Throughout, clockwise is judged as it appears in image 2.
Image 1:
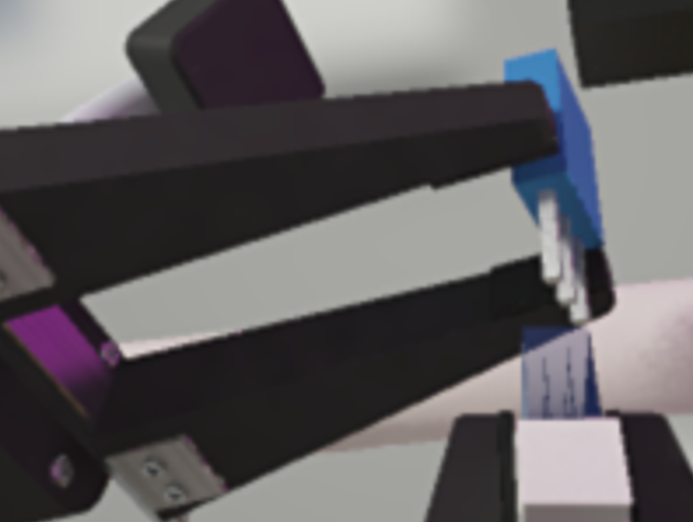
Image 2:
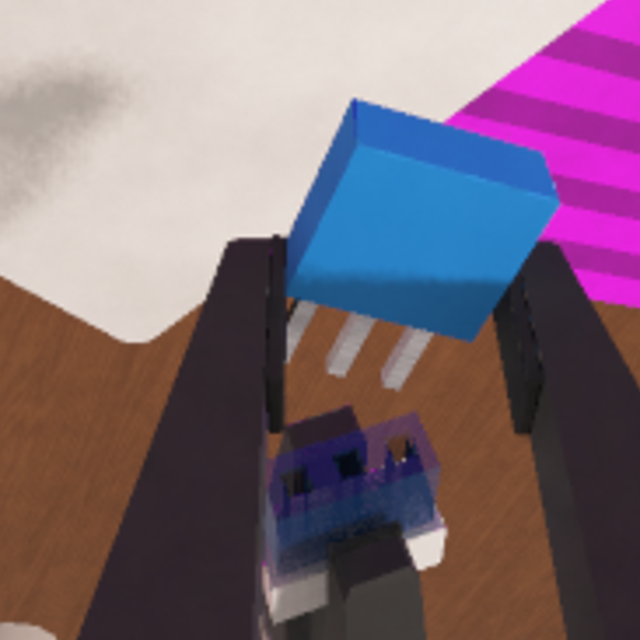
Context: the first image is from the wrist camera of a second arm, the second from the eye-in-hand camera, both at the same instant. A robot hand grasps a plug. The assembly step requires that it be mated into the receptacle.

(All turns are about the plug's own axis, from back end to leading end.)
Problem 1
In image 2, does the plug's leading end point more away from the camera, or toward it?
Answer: away
